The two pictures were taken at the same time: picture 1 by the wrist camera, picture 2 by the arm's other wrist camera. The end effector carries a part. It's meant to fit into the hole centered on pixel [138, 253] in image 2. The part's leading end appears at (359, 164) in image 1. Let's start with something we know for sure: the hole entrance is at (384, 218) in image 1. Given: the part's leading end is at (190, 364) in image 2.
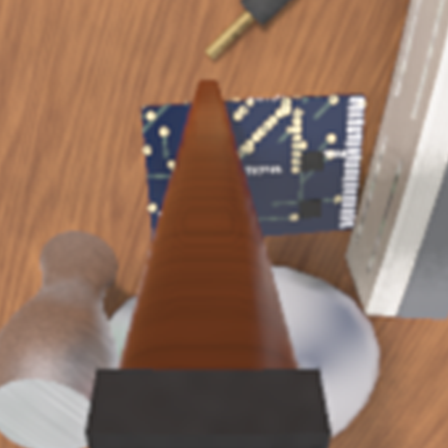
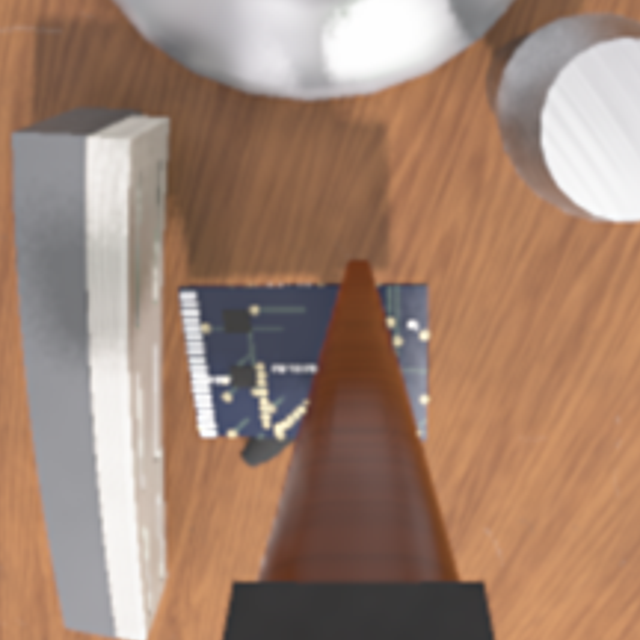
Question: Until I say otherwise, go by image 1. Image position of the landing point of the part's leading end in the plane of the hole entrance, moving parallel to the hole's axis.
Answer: (415, 171)
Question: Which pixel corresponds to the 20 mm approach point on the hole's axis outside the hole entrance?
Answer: (320, 212)
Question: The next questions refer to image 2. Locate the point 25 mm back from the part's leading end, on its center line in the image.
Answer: (294, 364)
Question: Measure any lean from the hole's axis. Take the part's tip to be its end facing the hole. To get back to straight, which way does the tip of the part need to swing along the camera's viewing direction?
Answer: Toward the camera
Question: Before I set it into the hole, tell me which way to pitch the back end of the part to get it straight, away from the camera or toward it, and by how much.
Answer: Away from the camera by 6.9°
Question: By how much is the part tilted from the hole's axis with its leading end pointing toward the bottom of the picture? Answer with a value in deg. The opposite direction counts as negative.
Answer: 7.1
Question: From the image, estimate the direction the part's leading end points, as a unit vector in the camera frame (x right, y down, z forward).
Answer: [-1.00, -0.01, 0.09]
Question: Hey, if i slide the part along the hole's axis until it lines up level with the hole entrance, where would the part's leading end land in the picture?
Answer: (124, 355)
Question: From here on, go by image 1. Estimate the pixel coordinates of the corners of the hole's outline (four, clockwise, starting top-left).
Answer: (400, 158), (402, 161), (368, 274), (367, 270)
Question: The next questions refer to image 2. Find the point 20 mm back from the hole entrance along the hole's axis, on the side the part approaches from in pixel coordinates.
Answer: (218, 262)
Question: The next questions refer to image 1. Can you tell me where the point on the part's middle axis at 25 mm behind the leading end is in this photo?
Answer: (265, 170)
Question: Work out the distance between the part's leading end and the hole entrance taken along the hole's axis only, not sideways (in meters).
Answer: 0.016
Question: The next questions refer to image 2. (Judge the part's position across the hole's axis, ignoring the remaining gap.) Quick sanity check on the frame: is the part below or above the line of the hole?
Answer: Below
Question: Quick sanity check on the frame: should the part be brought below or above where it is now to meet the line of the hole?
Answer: Above
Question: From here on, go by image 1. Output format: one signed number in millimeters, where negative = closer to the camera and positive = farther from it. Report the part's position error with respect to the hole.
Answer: -20
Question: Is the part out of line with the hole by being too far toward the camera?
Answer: Yes
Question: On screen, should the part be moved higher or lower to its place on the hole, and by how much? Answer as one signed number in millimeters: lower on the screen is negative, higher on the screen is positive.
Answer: -14 mm
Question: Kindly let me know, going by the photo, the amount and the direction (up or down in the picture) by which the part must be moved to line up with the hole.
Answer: Down, 14 mm
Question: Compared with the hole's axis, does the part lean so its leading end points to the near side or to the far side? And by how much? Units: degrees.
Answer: 1.4 degrees to the near side
